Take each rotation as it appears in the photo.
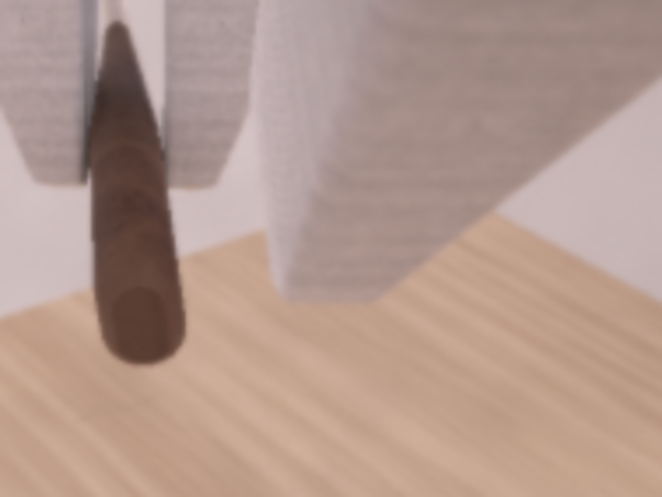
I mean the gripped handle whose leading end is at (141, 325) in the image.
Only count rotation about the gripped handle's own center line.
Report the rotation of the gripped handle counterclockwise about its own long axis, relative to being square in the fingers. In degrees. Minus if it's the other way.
9
